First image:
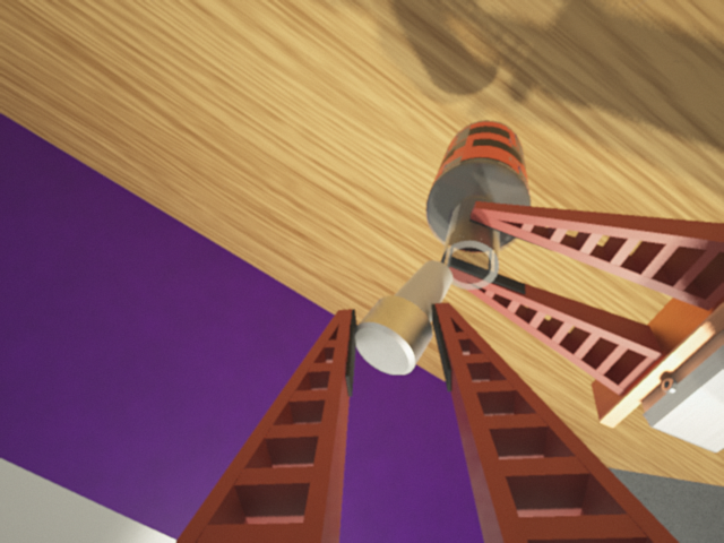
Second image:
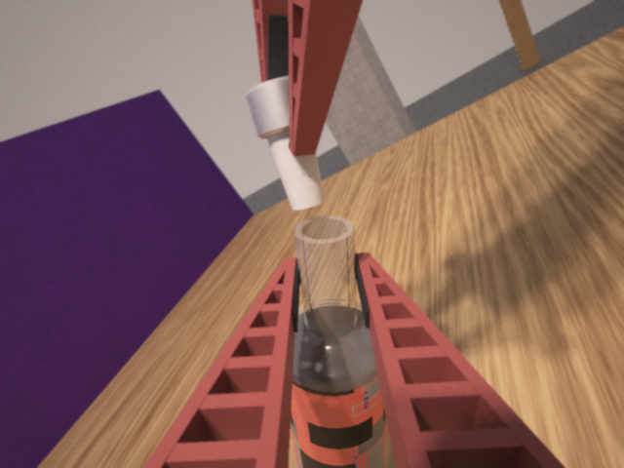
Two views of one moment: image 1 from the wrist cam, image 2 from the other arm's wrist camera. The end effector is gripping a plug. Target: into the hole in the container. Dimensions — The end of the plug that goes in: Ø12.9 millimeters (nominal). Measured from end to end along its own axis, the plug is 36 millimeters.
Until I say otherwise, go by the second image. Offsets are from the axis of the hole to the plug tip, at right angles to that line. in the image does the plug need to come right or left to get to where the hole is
right

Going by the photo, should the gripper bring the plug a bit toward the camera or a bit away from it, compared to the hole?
A bit toward the camera, 8.6 mm.

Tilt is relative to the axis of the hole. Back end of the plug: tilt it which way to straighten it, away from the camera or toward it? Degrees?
Toward the camera, 13°

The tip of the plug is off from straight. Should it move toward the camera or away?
away

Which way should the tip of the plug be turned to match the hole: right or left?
Left
